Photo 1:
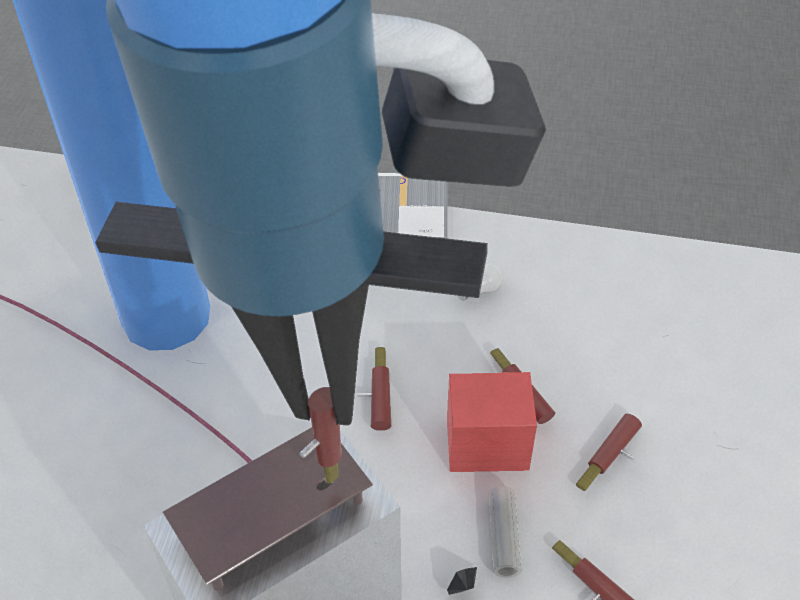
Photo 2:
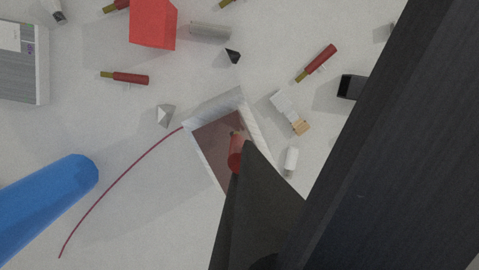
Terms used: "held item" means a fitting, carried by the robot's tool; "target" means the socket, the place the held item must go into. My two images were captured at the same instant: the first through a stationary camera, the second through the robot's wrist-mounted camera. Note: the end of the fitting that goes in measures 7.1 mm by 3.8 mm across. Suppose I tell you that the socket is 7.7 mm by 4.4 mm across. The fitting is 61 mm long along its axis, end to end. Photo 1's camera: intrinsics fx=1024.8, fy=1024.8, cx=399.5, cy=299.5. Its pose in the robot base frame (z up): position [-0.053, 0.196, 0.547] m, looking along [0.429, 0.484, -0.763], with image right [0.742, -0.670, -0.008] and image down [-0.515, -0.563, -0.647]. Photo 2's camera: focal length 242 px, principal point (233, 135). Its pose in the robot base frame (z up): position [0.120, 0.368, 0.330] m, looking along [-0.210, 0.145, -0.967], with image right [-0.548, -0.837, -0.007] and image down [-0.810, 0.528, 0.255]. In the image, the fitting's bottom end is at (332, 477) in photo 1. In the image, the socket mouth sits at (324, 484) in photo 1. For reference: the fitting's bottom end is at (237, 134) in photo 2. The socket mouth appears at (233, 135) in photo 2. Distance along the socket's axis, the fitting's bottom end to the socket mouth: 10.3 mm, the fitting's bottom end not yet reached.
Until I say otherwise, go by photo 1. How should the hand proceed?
Twist the fitting 14° clockwise, as seen from its back end. Shift the fitting 4 mm left and 3 mm away from the camera. Then slide it straight in.

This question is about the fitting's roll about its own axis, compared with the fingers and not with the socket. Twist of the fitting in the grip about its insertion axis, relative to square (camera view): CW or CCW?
CW

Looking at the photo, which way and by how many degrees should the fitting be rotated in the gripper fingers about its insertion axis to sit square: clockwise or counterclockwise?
counterclockwise, 30°
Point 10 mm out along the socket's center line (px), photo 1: (322, 472)
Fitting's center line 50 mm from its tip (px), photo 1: (324, 414)
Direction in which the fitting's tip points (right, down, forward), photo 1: [0.01, 0.65, 0.76]
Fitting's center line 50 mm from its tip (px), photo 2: (238, 156)
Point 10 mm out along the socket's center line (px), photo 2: (233, 139)
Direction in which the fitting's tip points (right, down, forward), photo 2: [0.01, -0.26, 0.97]
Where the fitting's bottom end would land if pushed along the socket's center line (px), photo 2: (237, 131)
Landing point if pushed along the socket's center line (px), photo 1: (333, 489)
